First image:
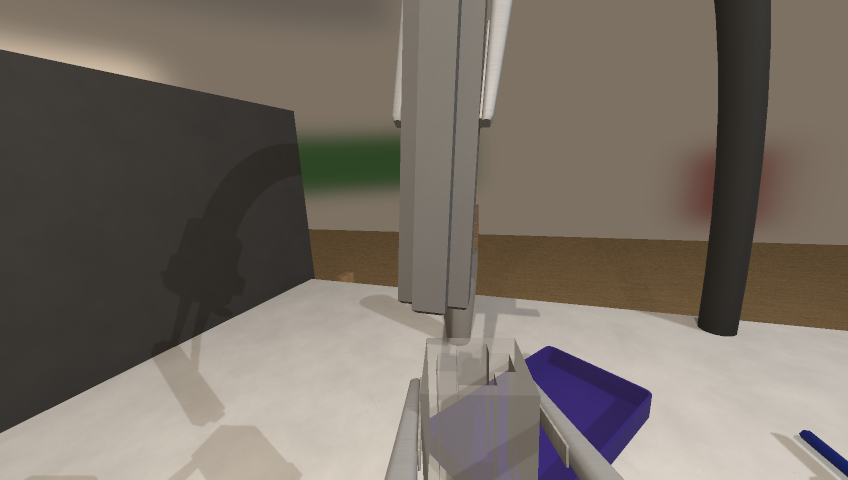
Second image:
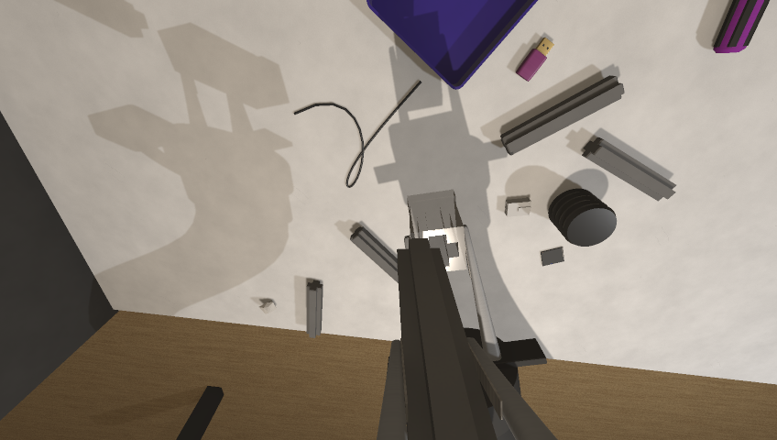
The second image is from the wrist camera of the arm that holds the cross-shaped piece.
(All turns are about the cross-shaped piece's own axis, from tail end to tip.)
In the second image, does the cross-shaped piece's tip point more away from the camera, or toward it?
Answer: Away
